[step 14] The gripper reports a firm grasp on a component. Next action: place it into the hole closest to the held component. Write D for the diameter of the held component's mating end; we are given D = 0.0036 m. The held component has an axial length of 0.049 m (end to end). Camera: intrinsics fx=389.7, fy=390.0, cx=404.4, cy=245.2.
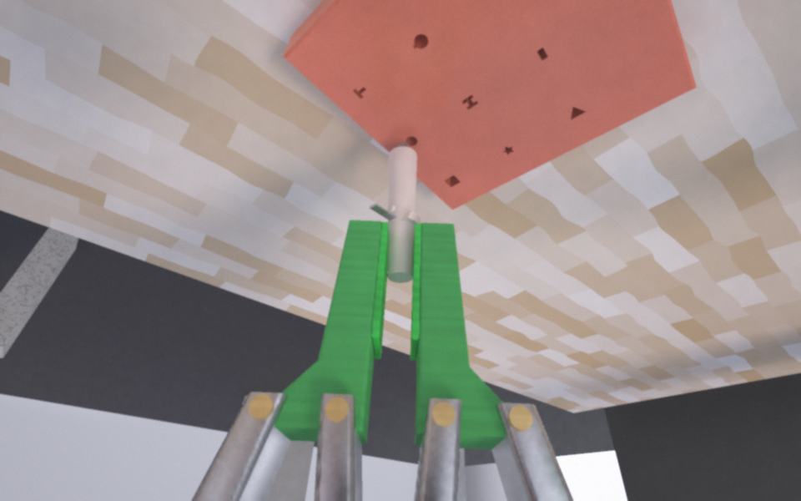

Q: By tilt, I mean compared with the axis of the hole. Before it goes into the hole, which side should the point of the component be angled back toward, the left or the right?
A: It should be angled back toward the right.
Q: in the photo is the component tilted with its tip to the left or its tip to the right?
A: left
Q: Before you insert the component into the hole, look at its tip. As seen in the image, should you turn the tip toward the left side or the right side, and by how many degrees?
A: The right side, 2 degrees
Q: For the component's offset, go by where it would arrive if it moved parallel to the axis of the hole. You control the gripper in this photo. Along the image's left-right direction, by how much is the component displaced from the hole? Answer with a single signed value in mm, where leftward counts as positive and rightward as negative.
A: +2.8 mm
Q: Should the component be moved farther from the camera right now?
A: No
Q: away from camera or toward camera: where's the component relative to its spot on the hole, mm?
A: away from camera, 1.5 mm
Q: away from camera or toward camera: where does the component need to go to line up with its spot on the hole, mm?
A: toward camera, 1.5 mm
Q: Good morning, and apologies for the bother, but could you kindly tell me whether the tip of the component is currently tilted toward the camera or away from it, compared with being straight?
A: Toward
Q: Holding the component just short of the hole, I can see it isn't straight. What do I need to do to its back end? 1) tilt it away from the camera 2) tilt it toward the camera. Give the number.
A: 2
